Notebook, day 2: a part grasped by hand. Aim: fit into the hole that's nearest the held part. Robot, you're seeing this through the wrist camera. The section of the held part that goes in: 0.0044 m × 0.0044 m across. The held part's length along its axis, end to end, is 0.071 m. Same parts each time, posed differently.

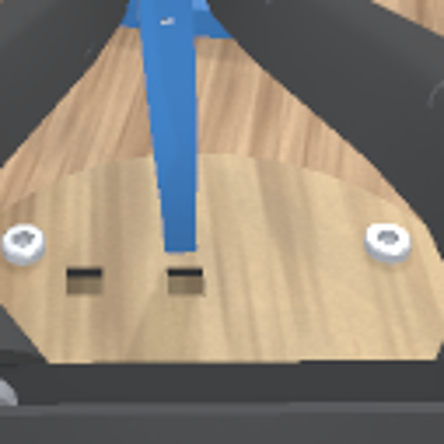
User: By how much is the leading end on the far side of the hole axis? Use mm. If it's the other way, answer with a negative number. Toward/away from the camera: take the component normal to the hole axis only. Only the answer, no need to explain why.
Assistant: 3

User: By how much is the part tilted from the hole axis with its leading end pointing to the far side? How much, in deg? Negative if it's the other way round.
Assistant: -9

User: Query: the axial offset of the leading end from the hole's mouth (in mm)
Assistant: 3

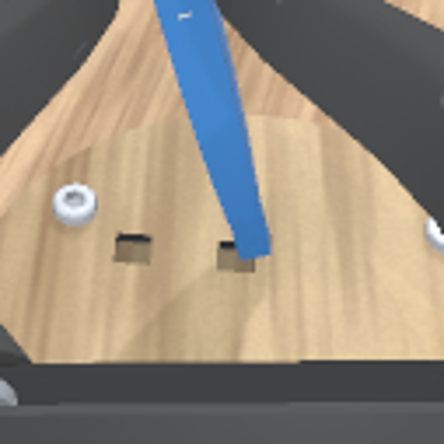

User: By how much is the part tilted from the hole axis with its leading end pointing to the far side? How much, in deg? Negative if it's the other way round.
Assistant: -19

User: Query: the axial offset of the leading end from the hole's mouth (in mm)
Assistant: 2

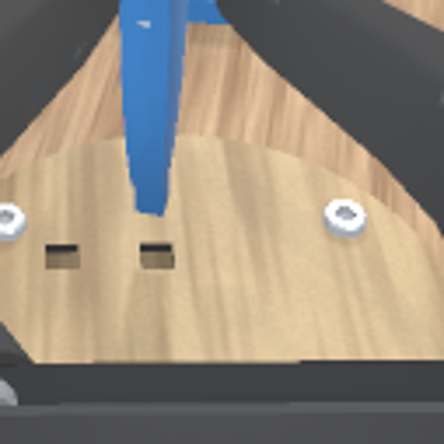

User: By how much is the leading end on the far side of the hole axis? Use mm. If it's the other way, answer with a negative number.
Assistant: 3

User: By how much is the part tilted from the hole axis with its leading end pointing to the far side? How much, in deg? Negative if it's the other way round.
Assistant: 0

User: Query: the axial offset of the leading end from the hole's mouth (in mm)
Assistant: 7

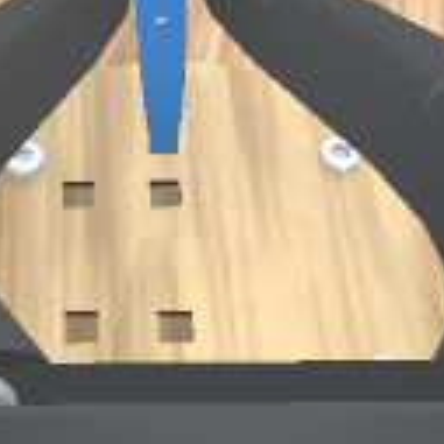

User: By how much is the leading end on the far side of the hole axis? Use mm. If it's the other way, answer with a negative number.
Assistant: 2

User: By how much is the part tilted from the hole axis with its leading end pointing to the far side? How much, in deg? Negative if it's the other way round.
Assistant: 1

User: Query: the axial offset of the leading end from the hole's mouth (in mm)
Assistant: 10

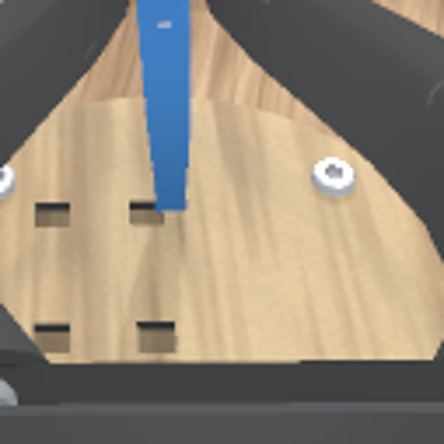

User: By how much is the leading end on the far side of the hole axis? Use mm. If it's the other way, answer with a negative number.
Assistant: 0

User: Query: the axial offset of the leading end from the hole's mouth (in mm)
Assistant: 2
